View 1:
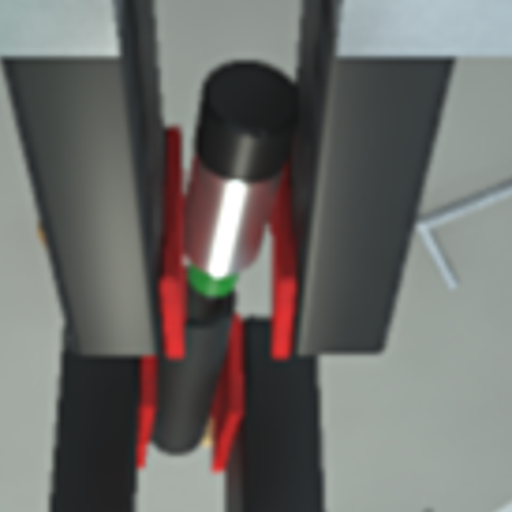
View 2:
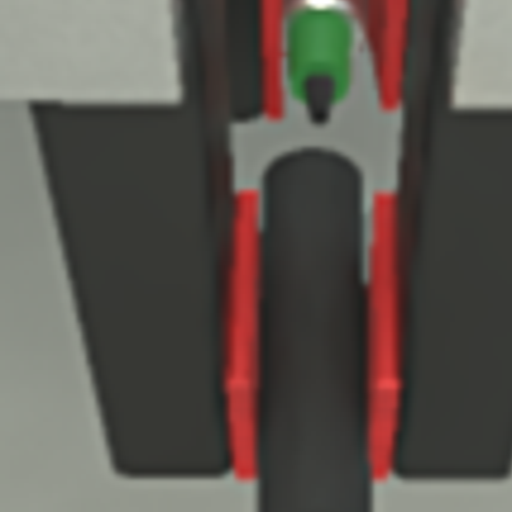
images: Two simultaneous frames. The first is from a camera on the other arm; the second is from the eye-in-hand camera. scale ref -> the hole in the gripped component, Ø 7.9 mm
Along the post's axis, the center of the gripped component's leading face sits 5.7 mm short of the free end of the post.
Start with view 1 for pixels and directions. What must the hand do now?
Shift the gripped component 1.2 mm right and 3.3 mm towards the camera. Then slide it straight on.
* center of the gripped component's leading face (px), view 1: [199, 295]
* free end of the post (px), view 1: [208, 294]
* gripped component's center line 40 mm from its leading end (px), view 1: [177, 419]
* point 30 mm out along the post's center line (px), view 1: [186, 395]
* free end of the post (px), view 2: [319, 118]
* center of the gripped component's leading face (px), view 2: [312, 180]
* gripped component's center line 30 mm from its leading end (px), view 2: [313, 417]
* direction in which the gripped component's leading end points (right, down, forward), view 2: [-0.01, -0.87, 0.49]
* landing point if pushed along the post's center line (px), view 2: [313, 140]
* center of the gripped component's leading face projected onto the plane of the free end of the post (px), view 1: [204, 272]
